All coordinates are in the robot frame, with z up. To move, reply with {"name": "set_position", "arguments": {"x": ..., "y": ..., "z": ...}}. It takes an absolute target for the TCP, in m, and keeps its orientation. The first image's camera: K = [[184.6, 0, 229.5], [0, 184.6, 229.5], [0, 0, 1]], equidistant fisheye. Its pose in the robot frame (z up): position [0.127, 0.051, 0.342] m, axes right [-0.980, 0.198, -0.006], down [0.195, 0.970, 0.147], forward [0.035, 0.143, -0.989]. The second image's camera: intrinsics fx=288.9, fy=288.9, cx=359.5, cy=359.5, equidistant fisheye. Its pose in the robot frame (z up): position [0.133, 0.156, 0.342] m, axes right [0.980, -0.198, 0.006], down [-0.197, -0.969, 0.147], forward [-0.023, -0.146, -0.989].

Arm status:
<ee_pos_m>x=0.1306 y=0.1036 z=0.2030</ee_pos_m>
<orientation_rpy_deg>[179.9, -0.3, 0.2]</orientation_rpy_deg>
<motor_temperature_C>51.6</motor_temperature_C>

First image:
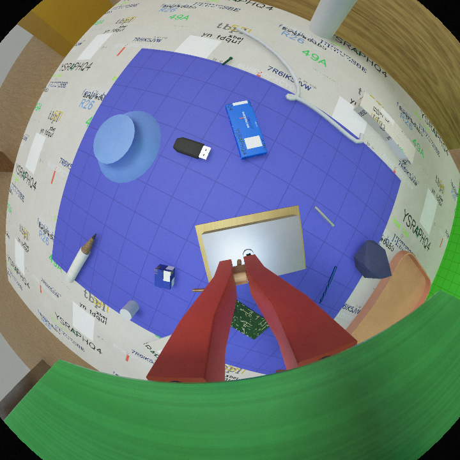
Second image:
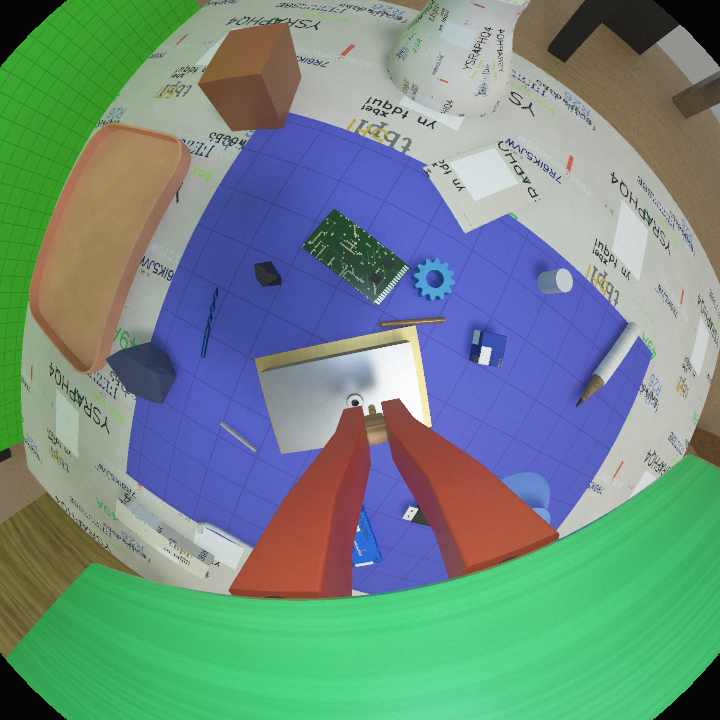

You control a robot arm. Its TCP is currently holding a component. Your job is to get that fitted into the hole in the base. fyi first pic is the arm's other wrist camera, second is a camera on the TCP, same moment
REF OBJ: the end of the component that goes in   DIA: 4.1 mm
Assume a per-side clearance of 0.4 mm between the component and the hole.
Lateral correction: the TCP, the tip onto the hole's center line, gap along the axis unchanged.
{"name": "set_position", "arguments": {"x": 0.1207, "y": 0.1040, "z": 0.2030}}
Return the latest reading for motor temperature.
51.6 C
